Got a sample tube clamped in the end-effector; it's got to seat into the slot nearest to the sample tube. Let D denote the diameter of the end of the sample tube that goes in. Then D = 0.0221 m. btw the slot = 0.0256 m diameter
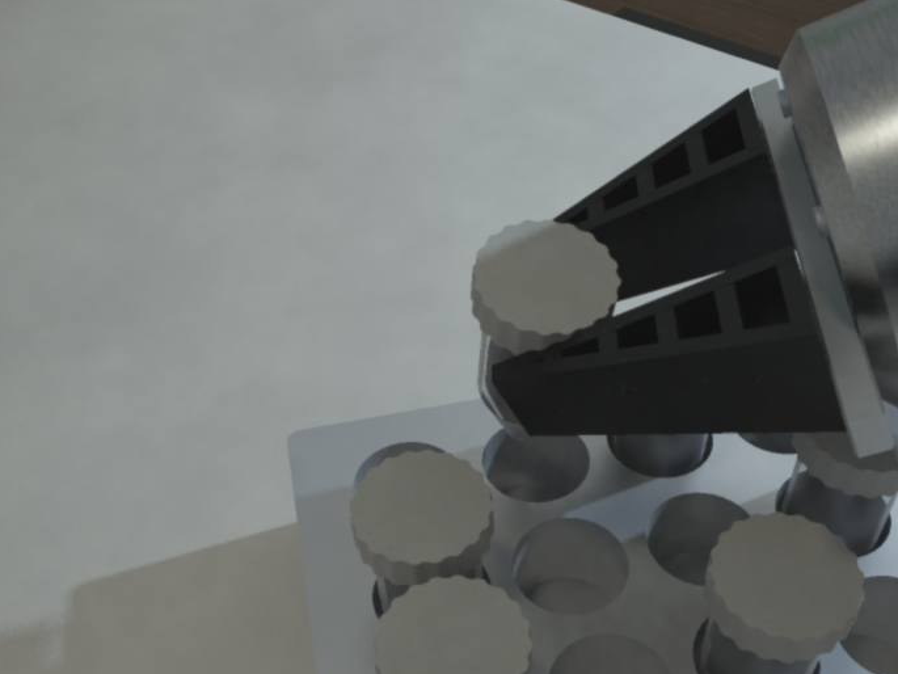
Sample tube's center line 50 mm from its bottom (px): [543, 294]
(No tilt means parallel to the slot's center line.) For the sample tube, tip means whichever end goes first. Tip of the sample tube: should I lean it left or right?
Right.
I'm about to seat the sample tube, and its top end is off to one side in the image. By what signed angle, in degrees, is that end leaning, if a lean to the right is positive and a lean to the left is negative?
5°
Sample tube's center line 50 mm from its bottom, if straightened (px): [520, 261]
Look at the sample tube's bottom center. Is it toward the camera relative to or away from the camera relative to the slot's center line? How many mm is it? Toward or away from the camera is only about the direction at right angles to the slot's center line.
Away, 2.1 mm
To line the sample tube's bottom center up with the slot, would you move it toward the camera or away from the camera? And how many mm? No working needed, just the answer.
Toward, 2.1 mm
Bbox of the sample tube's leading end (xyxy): [508, 420, 531, 441]
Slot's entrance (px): [535, 459]
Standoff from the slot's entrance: 7.9 mm
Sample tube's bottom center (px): [520, 431]
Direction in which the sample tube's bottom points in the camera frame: [-0.07, 0.49, 0.87]
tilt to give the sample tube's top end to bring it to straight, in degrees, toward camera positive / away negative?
-10°
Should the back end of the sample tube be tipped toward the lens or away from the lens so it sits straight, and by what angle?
Away from the lens, 10°
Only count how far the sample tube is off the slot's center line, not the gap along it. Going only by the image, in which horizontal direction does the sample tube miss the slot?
Leftward
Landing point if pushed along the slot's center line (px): [520, 452]
